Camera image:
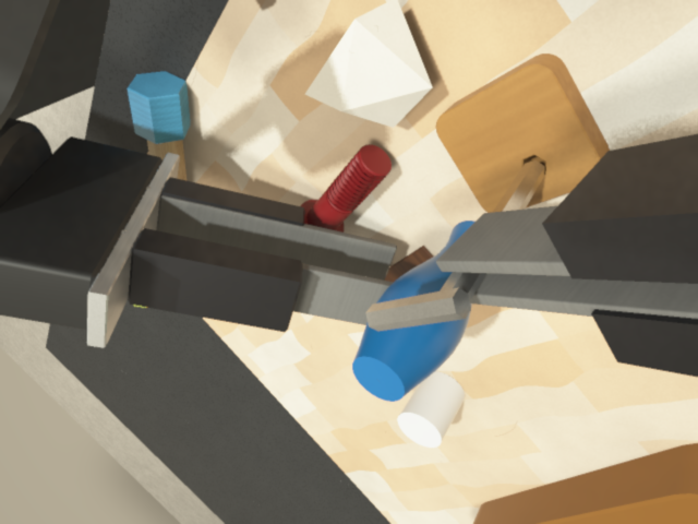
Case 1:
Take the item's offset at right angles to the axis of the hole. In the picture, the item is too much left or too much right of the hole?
Too much right
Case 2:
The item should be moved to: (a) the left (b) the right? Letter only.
a
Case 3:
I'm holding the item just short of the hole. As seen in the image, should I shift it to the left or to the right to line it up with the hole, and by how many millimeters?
To the left, 0.7 mm
